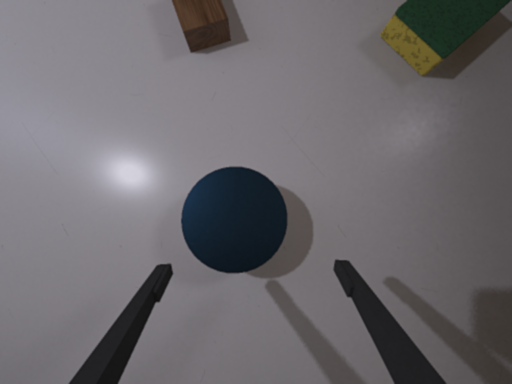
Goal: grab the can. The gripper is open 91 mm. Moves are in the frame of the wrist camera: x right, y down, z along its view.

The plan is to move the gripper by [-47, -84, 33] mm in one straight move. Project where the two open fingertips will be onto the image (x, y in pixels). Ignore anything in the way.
[126, 135] and [251, 133]

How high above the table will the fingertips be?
57 mm

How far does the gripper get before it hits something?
All the way

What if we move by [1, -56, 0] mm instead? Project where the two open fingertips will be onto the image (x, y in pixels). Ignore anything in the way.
[173, 168] and [334, 165]

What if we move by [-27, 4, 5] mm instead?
[130, 272] and [285, 268]

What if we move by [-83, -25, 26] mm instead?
[68, 217] and [200, 214]

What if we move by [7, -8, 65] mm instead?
[210, 230] and [312, 228]
